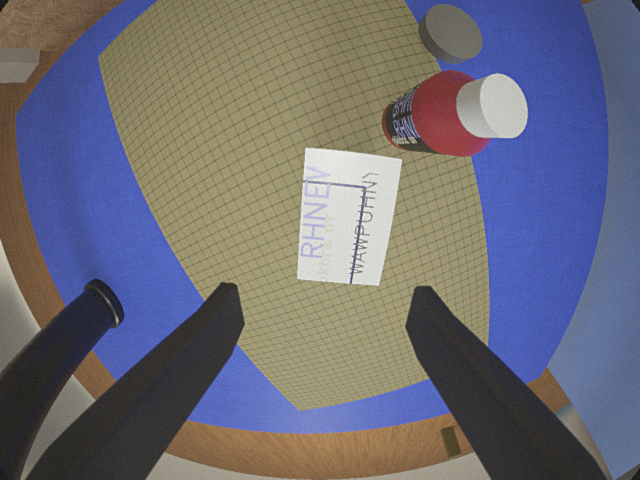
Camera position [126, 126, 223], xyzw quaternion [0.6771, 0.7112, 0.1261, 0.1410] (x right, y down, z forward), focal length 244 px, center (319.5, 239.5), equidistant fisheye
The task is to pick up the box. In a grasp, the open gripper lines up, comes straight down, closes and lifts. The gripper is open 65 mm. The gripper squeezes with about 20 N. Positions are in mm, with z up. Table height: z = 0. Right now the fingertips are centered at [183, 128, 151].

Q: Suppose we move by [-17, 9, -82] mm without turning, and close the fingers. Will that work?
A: Yes

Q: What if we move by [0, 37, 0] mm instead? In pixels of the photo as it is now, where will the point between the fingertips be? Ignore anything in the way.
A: [419, 311]

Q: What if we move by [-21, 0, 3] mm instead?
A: [328, 263]
